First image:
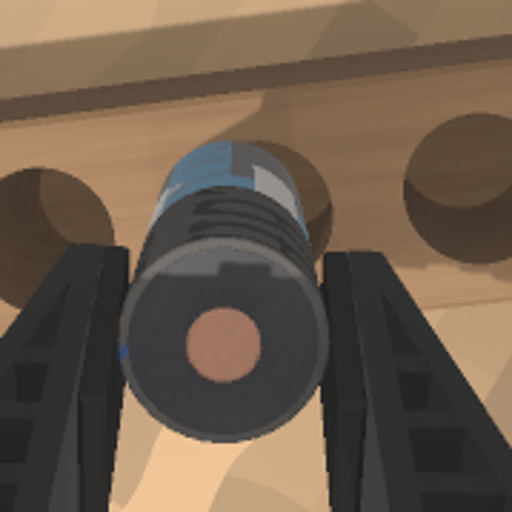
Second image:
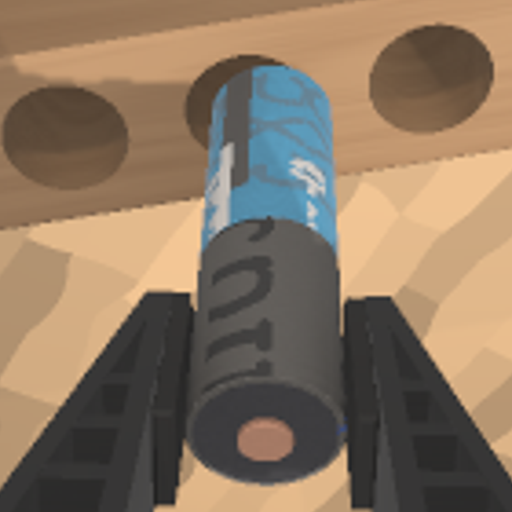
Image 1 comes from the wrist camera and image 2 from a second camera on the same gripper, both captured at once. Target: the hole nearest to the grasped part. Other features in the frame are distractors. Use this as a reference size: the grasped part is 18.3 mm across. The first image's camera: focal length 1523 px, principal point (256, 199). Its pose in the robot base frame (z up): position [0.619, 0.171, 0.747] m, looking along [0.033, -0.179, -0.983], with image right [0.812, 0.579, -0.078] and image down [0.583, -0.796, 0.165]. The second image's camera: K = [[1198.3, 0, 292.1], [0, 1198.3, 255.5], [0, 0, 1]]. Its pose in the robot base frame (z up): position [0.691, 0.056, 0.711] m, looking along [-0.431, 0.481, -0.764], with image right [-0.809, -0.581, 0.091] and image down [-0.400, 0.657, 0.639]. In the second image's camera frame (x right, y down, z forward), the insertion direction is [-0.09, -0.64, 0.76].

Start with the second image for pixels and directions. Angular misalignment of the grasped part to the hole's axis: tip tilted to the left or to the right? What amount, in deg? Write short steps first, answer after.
Tip at (272, 115)
50 mm back along its center line: (267, 342)
If it were straight, that would be at (303, 341)
The difference has a component of 36.1 px to the left
At about 8.22 px/mm, that's 36.1 / 8.22 = 4.4 mm
Its back end leans asin(4.4 / 50) = 5° that way, so its tip points to the right
Answer: 5° right
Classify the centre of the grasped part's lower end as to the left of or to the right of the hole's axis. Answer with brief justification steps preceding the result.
Tip at (272, 115), hole at (248, 110)
Gap along the axis ≈ 0.8 mm
Pushed straight in, it lands at (271, 112)
Its miss has a component of 23.0 px to the right
Scale that way ≈ 6.5 px/mm
Offset = 23.0 / 6.5 = 3.5 mm
Answer: Right
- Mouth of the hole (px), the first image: (257, 215)
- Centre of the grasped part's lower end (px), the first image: (229, 211)
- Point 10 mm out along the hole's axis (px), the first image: (251, 230)
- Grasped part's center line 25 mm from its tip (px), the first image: (227, 250)
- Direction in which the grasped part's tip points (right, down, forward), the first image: [-0.01, -0.17, 0.99]
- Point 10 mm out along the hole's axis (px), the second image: (252, 147)
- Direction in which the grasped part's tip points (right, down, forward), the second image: [0.00, -0.64, 0.77]
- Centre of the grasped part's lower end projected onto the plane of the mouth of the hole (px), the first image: (229, 210)
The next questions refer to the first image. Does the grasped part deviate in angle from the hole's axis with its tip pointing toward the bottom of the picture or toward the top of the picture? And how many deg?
0°
